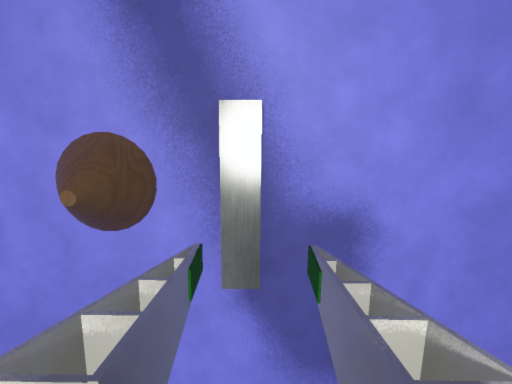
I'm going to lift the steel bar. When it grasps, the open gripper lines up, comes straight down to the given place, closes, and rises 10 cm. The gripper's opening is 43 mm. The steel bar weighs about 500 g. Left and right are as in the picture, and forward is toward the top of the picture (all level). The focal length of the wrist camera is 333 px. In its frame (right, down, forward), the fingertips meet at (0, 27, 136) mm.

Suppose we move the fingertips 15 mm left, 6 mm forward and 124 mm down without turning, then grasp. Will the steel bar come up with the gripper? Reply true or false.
true

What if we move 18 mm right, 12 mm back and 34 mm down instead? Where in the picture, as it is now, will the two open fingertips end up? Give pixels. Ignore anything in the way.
(248, 252) and (332, 253)

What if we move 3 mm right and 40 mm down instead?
(220, 226) and (301, 228)

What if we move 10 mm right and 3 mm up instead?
(227, 260) and (334, 261)

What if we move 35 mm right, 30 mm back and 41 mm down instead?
(280, 279) and (359, 280)

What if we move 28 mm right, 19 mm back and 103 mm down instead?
(265, 225) and (324, 226)

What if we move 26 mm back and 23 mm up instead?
(194, 350) and (314, 352)

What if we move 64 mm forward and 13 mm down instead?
(202, 97) and (308, 98)

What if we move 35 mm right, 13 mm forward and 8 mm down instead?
(286, 220) and (388, 222)
